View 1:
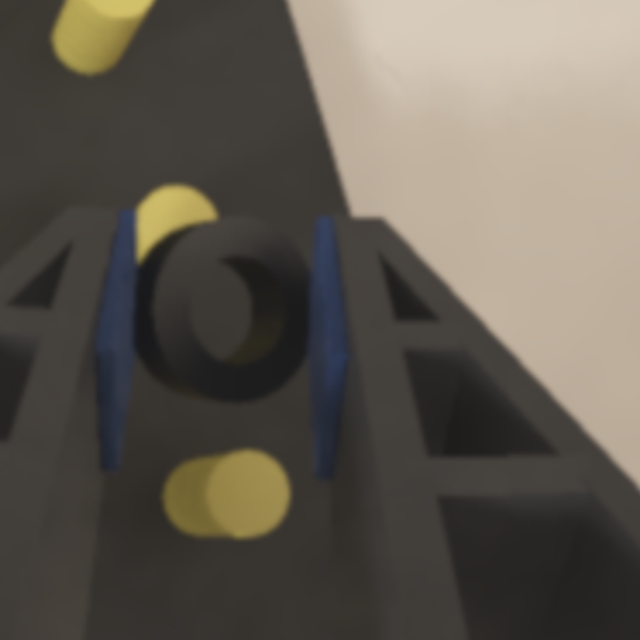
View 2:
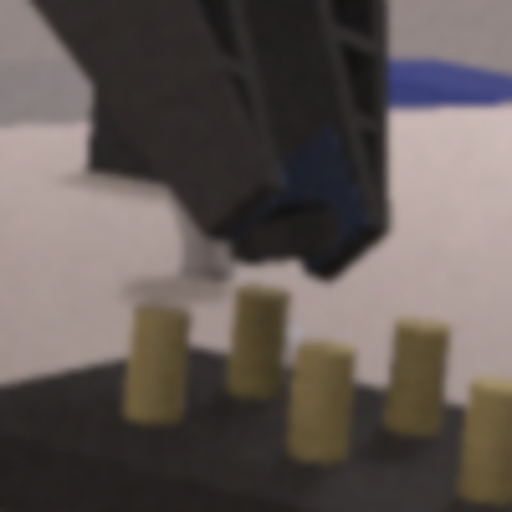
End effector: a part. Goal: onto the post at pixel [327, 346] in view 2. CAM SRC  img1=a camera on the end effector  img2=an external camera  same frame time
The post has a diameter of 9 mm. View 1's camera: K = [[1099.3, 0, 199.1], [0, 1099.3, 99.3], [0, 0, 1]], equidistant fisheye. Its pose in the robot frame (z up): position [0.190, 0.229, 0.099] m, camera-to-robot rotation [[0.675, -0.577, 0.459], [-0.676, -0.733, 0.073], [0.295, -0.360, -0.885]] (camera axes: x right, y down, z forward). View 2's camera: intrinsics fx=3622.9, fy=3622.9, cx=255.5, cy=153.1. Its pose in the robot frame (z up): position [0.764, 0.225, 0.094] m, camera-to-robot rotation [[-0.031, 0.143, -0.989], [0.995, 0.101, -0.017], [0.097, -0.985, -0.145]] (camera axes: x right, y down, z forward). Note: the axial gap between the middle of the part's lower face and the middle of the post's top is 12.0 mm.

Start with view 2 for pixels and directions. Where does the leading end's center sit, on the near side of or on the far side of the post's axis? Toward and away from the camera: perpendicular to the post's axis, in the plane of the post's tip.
far side
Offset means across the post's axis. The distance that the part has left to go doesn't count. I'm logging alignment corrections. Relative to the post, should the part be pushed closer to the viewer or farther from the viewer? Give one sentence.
It should be pushed closer to the viewer.
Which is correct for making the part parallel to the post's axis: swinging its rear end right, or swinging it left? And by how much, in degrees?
right, 14°
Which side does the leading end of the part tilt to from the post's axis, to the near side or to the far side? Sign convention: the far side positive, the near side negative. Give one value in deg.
1
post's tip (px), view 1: (179, 226)
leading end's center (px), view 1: (206, 310)
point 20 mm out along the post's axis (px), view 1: (240, 170)
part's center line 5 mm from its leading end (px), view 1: (232, 310)
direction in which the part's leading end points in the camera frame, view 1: [-0.46, 0.18, 0.87]
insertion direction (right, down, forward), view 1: [-0.29, 0.36, 0.89]
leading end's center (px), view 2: (285, 252)
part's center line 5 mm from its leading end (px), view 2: (280, 220)
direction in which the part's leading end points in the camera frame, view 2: [0.15, 0.98, 0.15]
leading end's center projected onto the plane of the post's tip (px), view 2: (277, 330)
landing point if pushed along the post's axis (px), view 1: (172, 331)
